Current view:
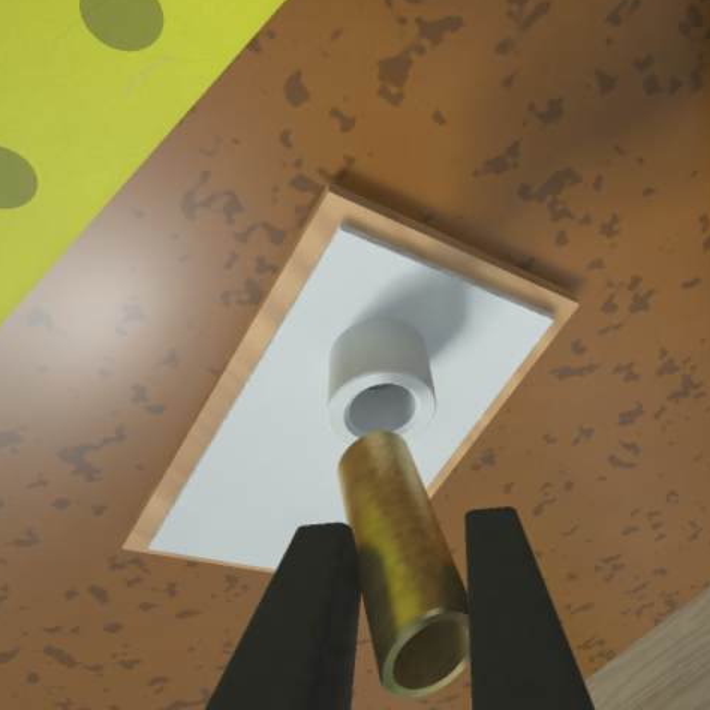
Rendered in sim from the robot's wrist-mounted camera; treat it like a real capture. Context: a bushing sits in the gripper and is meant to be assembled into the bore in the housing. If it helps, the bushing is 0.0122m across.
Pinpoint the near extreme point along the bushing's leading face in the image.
[371, 433]

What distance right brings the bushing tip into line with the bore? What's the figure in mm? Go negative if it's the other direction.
2

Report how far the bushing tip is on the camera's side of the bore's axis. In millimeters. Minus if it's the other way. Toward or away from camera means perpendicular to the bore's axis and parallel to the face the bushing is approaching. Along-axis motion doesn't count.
1

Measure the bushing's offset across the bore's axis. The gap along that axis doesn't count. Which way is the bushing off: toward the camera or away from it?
Toward the camera, 1 mm.

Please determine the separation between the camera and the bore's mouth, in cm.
11.1 cm

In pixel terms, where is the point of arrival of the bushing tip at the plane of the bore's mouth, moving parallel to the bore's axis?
[371, 409]

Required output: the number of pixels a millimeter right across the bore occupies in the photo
5.5

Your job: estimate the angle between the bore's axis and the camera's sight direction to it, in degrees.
47°

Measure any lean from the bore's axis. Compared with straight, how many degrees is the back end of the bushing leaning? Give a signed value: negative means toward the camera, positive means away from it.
-10°

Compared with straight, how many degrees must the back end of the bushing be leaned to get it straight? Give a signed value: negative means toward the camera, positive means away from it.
+10°

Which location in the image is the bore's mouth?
[383, 413]

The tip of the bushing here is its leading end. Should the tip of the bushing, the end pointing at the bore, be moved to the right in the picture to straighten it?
Yes

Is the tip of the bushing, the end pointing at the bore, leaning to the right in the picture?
No
